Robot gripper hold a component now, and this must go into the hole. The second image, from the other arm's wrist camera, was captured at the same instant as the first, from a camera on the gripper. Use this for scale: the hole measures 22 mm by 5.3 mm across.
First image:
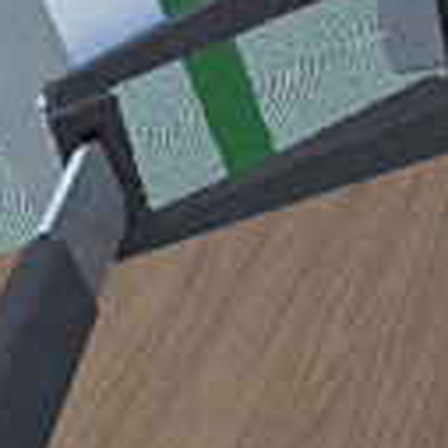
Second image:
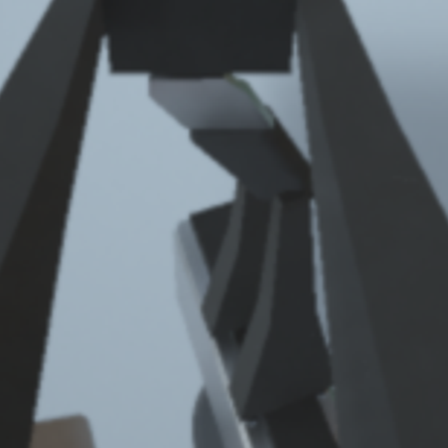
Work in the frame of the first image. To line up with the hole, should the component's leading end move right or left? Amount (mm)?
0.5 mm right
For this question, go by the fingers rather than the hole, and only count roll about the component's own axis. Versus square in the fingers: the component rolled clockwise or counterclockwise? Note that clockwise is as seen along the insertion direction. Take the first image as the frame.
counterclockwise
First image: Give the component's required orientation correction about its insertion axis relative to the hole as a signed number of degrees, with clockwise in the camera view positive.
4.9°
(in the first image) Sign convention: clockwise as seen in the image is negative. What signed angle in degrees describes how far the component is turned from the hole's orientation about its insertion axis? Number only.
4.9
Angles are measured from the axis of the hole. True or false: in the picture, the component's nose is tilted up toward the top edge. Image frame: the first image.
True
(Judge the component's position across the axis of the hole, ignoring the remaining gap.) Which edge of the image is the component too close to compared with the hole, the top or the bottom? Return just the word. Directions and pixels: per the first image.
top
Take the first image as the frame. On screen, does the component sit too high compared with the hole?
Yes
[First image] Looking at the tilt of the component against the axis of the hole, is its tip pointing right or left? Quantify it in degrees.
19.4 degrees right
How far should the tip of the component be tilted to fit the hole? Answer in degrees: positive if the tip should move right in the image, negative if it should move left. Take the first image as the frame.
-19.4°
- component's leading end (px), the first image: (109,171)
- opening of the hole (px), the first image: (106,179)
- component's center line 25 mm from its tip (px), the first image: (79,240)
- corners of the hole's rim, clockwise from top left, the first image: (77,133), (102,123), (133,223), (110,232)
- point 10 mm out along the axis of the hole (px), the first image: (113,188)
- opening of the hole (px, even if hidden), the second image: (201,46)
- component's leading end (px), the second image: (186,76)
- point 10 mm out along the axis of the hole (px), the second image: (202,85)
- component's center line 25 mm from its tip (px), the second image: (217,110)
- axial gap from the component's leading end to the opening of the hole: 7.1 mm
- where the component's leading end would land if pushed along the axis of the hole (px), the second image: (185,48)
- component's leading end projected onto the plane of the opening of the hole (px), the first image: (104,165)
